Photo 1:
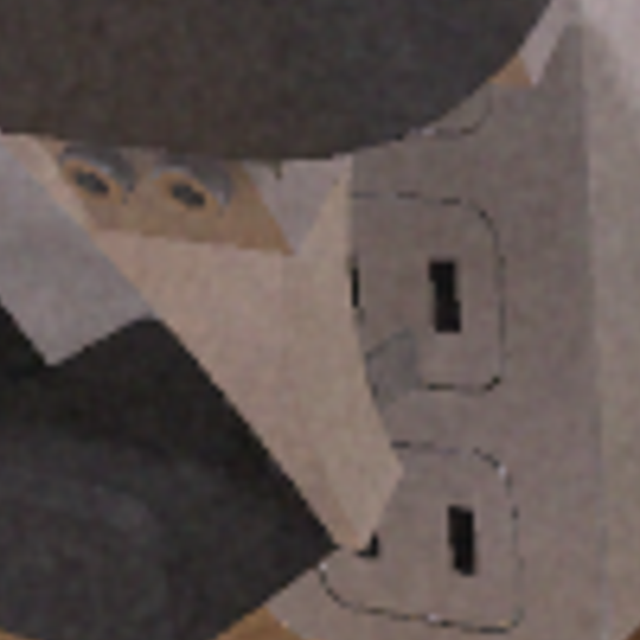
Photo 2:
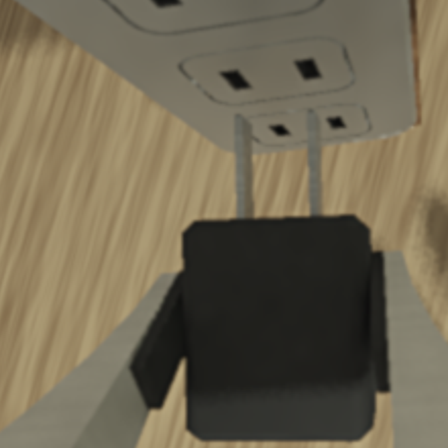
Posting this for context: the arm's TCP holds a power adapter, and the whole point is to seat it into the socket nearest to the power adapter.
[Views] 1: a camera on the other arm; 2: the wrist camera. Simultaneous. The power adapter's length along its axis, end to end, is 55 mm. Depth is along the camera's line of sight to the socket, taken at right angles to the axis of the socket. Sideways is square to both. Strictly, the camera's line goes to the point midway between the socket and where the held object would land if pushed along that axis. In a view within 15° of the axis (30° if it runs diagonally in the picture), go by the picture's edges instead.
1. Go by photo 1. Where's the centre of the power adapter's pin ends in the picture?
(366, 345)

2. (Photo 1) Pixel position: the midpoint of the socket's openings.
(394, 291)

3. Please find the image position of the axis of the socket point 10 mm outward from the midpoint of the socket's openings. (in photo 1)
(346, 317)

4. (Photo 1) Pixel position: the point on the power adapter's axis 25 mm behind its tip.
(224, 436)

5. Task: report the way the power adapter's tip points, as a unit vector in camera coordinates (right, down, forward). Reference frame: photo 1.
[0.55, -0.36, 0.75]

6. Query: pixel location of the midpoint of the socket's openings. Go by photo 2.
(272, 75)

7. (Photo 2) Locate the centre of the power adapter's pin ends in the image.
(278, 116)

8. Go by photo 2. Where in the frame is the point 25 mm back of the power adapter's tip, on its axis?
(281, 257)

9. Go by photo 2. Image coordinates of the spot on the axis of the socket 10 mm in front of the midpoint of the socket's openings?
(276, 132)

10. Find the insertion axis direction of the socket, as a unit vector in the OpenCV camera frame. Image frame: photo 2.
[-0.09, -0.99, 0.11]

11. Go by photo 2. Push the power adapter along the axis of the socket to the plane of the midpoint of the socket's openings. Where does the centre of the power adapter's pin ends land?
(275, 85)

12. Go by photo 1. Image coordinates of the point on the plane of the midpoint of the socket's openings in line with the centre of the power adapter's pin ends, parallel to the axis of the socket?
(392, 330)

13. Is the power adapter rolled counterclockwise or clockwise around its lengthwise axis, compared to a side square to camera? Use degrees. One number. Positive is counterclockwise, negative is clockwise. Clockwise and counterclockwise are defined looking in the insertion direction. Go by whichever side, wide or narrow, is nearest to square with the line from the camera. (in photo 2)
12.3

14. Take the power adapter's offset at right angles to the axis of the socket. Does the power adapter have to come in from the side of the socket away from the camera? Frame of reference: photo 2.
Yes

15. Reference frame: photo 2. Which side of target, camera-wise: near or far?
Far.

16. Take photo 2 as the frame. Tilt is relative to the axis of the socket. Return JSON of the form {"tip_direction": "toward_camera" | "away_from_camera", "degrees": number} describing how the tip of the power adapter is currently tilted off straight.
{"tip_direction": "toward_camera", "degrees": 5.4}

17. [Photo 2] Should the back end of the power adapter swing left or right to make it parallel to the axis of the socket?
Right

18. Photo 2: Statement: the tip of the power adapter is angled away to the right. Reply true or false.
true

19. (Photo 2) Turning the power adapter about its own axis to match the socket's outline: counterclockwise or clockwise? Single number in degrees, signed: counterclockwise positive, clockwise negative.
2.5

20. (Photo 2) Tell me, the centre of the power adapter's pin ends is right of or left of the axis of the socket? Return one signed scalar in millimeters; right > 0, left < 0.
0.5

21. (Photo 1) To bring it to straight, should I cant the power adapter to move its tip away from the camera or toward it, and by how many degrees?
Tip away from the camera, 5.8°

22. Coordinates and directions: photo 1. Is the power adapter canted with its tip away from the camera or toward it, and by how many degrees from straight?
Tip toward the camera, 5.8°
